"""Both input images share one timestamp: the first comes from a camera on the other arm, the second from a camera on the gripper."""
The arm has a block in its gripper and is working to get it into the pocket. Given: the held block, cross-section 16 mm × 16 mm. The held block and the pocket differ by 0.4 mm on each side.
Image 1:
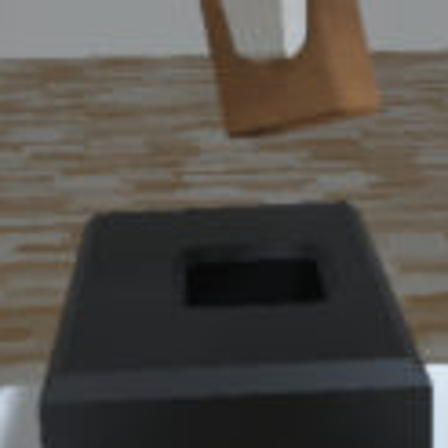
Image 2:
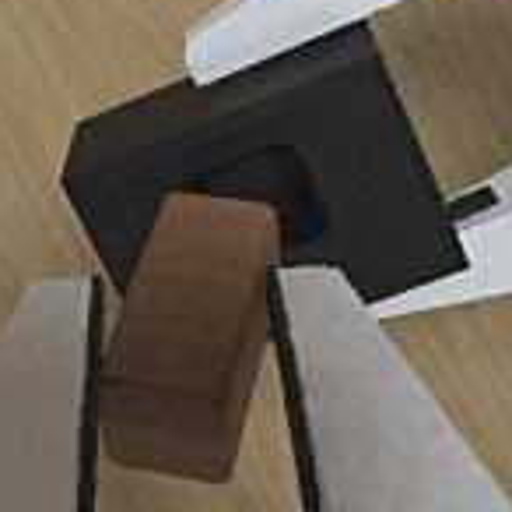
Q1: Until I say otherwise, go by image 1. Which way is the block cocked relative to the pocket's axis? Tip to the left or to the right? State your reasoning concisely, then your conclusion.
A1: Tip at (306, 125)
10 mm back along its center line: (289, 44)
If it were straight, that would be at (303, 44)
The difference has a component of 14.1 px to the left
At about 8.37 px/mm, that's 14.1 / 8.37 = 1.7 mm
Its tail end leans asin(1.7 / 10) = 10° that way, so its tip points to the right
Final answer: Right
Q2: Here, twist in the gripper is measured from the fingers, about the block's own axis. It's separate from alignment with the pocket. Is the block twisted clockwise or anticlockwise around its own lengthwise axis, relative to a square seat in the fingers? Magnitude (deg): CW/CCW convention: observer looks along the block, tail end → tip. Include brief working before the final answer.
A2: Across its tip, its midline runs from (249, 138) to (365, 112)
Square in the fingers, that would run from (251, 138) to (364, 112)
So it's rolled about 4° anticlockwise
Final answer: 4° anticlockwise
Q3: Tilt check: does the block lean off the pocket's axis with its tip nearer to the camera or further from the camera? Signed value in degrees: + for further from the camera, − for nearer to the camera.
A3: -18
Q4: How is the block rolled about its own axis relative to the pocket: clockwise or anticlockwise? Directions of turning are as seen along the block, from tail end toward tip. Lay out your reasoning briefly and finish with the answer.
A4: Across its tip, its midline runs from (249, 138) to (365, 112)
Matched to the pocket, that would run from (245, 137) to (367, 113)
So it's rolled about 21° clockwise
Final answer: Clockwise
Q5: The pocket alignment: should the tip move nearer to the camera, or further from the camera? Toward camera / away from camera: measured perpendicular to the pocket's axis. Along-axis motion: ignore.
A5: Nearer
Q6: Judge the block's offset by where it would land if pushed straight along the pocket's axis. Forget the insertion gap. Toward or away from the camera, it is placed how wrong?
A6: Too far away from the camera
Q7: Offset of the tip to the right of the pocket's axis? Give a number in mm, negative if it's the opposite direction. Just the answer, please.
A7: 7.0
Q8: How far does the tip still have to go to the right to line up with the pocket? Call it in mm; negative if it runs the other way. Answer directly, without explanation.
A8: -7.0
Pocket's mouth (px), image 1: (253, 272)
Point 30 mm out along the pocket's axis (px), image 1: (243, 28)
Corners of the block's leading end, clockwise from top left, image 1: (227, 139), (348, 112), (381, 112), (269, 136)
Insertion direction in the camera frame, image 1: [0.05, 0.98, 0.20]
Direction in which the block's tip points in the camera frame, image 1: [0.20, 0.97, -0.12]
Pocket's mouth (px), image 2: (259, 213)
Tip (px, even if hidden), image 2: (224, 238)
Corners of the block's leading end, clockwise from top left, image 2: (167, 191), (273, 204), (279, 284), (178, 270)
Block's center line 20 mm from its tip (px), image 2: (187, 352)
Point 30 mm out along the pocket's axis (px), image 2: (265, 327)
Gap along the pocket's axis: 17.3 mm
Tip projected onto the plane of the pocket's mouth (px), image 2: (224, 181)
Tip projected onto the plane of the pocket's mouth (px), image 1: (310, 261)
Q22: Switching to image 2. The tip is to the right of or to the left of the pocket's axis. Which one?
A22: Left
